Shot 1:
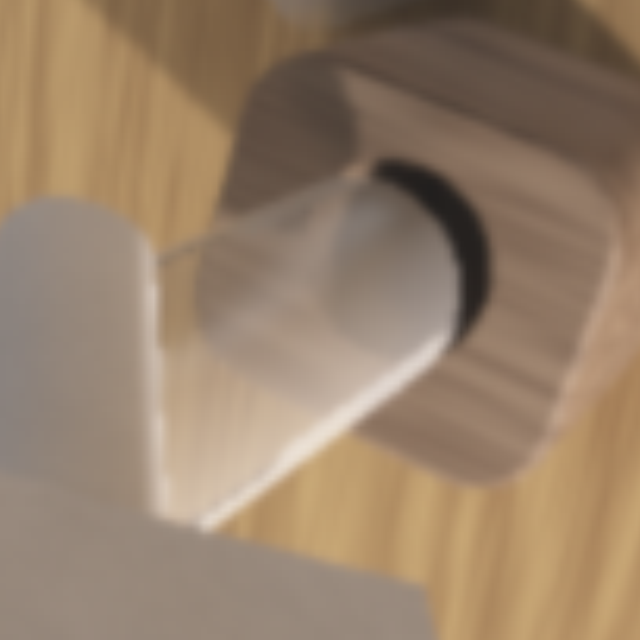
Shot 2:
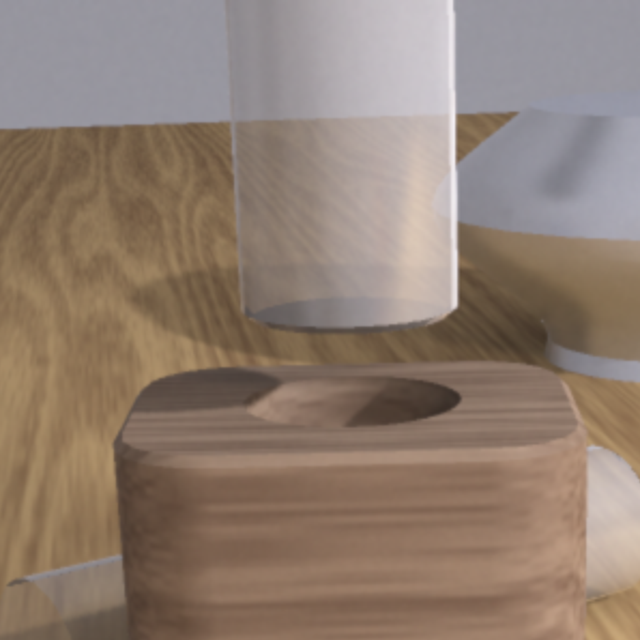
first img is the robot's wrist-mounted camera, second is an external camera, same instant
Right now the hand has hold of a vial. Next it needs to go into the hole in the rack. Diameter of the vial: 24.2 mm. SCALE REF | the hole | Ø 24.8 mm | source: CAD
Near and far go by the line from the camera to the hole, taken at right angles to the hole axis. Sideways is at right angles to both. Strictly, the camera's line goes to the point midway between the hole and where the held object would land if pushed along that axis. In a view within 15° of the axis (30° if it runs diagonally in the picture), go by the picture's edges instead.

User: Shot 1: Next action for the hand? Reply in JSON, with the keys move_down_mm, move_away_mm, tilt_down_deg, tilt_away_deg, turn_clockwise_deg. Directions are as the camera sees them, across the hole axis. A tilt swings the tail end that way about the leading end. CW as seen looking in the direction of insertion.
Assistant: {"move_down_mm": 0.0, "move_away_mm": 0.0, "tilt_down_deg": 0, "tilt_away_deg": 0, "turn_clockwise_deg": 0}
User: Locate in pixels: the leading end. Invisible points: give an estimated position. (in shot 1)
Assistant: (363, 280)
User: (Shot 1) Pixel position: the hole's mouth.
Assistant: (396, 261)
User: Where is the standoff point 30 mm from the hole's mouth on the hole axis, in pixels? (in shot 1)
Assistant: (283, 326)
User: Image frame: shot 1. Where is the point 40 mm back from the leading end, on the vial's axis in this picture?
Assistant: (186, 381)
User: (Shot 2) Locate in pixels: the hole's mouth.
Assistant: (352, 400)
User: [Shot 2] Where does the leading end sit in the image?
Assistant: (349, 314)
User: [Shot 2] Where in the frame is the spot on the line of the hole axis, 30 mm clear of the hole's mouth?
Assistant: (343, 128)
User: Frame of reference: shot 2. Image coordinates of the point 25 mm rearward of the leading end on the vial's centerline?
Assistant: (341, 82)
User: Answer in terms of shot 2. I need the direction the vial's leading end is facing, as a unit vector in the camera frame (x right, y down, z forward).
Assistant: [0.02, 0.94, 0.35]
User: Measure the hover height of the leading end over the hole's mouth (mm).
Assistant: 9.8 mm
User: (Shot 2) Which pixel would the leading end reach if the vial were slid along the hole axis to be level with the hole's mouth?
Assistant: (352, 400)
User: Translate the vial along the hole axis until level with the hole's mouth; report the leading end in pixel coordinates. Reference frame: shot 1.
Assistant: (396, 261)
